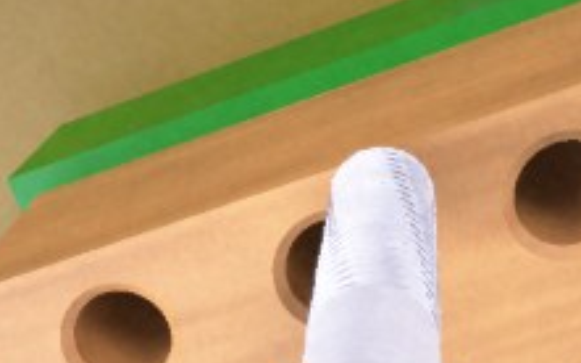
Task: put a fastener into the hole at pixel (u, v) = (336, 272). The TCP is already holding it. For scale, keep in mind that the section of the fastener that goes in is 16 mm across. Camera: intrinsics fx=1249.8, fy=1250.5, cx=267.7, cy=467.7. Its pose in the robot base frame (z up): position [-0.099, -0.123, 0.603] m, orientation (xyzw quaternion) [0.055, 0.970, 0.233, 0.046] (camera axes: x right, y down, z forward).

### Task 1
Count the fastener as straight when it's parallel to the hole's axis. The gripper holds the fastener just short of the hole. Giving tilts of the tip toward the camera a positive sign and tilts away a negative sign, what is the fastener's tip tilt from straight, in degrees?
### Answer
+5°
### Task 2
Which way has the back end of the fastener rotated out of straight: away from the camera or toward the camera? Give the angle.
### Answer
Away from the camera, 5°
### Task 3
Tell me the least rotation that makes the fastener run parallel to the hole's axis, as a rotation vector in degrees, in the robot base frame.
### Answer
[5, -3, 0]
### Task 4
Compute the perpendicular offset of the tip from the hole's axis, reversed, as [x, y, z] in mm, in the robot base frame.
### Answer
[8.3, 12.2, 0.0]
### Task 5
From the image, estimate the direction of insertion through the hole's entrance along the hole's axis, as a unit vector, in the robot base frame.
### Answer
[0.00, 0.00, -1.00]
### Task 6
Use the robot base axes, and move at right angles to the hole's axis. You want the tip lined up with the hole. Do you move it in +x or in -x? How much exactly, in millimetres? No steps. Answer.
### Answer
8 mm +x
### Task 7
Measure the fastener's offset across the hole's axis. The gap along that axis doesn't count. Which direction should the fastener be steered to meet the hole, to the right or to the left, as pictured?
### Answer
It should be steered to the left.
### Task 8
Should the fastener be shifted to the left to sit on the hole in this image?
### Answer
Yes
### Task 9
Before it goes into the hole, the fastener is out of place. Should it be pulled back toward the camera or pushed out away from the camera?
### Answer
Pushed out
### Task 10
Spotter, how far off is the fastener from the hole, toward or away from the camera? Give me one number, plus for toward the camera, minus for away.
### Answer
+13 mm
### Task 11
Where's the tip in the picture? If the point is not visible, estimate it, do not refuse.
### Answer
(382, 196)
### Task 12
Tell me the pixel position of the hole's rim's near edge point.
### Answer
(335, 221)
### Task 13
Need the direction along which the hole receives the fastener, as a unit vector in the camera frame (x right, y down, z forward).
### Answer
[0.06, -0.46, 0.89]
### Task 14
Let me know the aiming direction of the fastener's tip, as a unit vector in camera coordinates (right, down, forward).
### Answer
[0.10, -0.53, 0.84]
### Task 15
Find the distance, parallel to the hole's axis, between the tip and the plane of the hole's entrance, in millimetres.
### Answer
3 mm
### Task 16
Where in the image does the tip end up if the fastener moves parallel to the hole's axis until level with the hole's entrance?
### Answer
(382, 190)
